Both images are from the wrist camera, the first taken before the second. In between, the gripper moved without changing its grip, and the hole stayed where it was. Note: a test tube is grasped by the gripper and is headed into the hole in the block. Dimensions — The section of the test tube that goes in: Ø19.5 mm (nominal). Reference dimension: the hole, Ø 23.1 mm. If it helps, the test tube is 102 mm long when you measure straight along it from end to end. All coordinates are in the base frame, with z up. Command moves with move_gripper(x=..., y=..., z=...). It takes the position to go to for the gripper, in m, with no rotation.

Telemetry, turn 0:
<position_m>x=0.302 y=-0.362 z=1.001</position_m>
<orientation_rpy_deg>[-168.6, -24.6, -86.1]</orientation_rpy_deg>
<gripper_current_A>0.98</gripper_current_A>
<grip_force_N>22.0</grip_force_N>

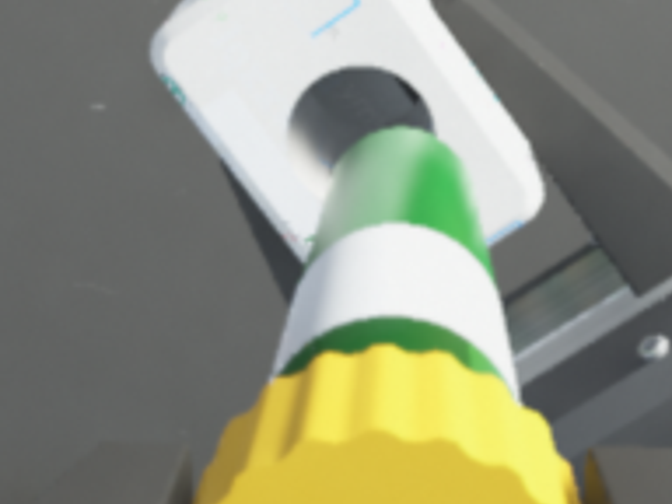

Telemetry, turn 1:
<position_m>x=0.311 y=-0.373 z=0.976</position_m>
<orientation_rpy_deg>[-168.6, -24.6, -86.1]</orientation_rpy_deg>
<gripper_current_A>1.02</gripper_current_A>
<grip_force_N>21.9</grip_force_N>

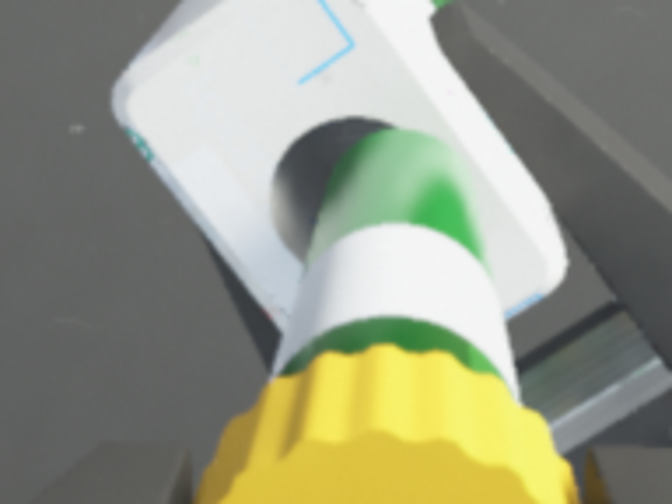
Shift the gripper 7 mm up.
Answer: move_gripper(x=0.311, y=-0.373, z=0.983)
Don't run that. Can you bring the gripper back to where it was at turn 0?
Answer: move_gripper(x=0.302, y=-0.362, z=1.001)
